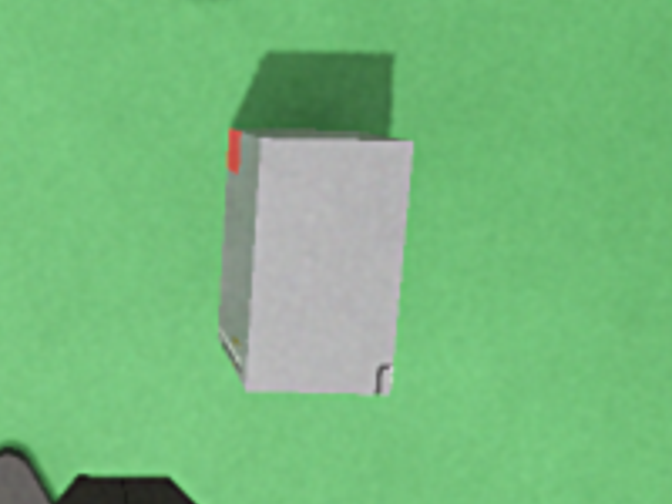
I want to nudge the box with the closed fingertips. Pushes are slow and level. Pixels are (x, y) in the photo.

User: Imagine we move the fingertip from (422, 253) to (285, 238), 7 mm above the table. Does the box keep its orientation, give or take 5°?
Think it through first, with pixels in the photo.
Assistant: In the photo, it goes mostly left.
The center of mass is at (303, 251). Projected to the push's height, it's at (288, 240).
The push's line passes through the center of mass.
Pushing left, through the center of mass, slides it with almost no turn.
Answer: Yes.
